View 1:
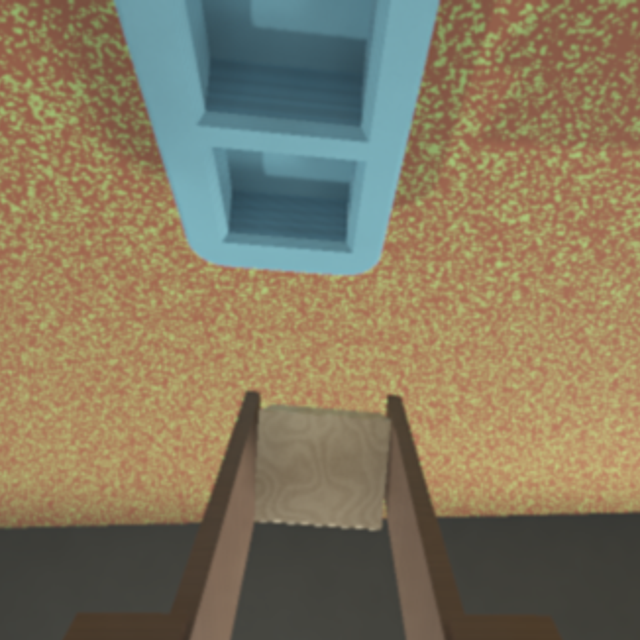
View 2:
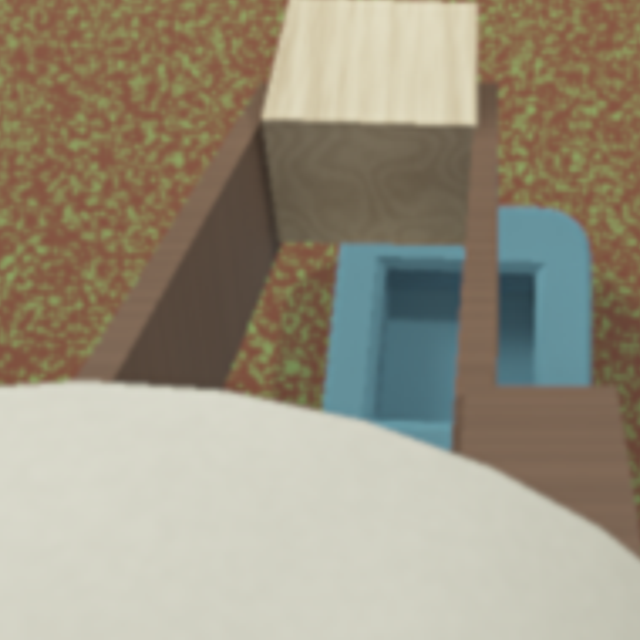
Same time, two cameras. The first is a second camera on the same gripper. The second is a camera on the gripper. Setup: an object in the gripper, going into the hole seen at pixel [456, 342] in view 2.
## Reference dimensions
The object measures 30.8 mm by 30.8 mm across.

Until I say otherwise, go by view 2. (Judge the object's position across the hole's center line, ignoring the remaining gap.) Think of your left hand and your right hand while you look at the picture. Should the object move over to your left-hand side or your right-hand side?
It should move over to the right-hand side.
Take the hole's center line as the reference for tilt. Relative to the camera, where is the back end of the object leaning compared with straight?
Away from the camera
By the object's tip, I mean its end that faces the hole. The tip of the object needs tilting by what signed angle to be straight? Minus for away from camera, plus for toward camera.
-21°
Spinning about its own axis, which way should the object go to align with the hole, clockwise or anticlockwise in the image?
It should go clockwise.
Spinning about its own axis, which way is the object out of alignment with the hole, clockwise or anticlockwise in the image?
It's out anticlockwise.
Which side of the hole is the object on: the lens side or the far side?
the far side
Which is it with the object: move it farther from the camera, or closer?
Move it closer to the camera, 17 mm.
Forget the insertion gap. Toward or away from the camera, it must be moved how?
Toward the camera
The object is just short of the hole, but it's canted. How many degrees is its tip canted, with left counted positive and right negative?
+5°
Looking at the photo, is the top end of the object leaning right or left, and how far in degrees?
Right, 5°
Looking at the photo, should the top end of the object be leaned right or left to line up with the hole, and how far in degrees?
Left, 5°
